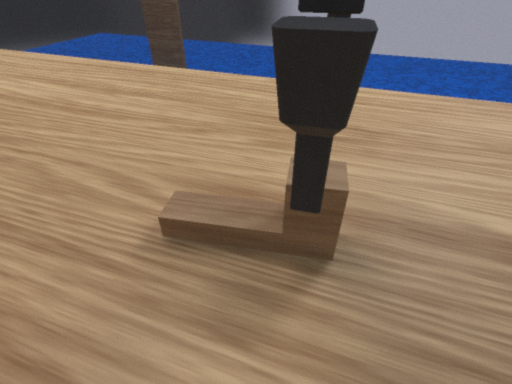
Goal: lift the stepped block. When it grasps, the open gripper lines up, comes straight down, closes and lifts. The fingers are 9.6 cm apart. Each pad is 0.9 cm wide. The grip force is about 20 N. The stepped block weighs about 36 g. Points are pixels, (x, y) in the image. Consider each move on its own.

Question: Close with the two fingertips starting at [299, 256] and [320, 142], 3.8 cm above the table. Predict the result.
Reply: It's held firmly, and lifts cleanly.

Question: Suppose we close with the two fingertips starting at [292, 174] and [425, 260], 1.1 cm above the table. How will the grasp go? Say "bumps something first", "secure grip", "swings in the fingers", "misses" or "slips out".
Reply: misses

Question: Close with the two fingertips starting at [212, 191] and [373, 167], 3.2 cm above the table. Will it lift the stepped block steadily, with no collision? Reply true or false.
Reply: false
